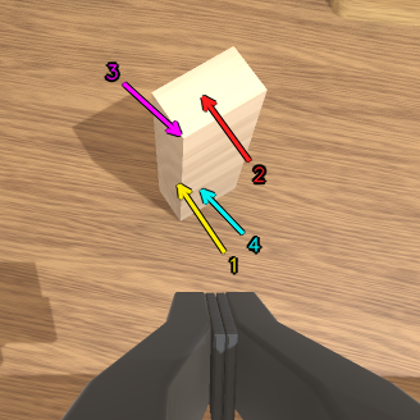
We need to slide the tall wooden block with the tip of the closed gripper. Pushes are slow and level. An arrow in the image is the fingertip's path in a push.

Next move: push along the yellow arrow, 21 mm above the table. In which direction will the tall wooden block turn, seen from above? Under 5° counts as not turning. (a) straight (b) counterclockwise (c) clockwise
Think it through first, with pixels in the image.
The push goes from [223, 251] to [179, 186].
In the image, it goes mostly up.
The center of mass is at [201, 150]. Projected to the push's height, it's at [198, 177].
The push's line passes left of the center of mass.
Pushing up, left of the center of mass, turns it clockwise.
Answer: c
